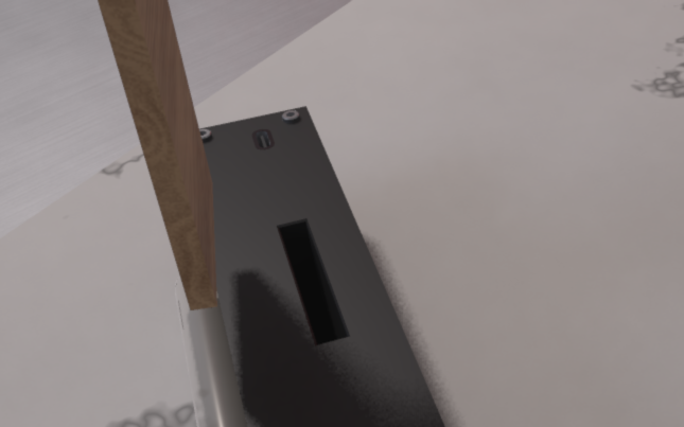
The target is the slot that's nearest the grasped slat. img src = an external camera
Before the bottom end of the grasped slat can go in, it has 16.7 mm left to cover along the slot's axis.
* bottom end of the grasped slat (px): (202, 242)
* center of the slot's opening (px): (310, 277)
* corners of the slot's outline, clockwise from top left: (278, 226), (305, 219), (347, 335), (316, 343)
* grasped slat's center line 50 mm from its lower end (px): (143, 21)
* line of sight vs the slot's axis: 51 degrees
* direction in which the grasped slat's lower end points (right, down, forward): [0.00, 0.72, 0.69]
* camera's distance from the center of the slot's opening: 21.8 cm
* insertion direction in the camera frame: [0.04, 0.73, 0.68]
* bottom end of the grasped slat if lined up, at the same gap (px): (297, 219)
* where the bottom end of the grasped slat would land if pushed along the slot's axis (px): (220, 300)

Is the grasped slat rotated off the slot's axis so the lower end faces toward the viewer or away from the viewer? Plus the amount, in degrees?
away, 1 degree

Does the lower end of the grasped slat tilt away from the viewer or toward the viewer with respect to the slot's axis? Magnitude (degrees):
away, 1 degree

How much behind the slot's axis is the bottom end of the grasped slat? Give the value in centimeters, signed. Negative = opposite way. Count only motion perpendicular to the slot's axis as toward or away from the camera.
0.0

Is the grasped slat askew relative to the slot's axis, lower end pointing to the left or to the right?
left

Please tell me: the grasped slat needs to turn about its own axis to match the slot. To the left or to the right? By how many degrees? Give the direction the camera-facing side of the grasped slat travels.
right, 7 degrees
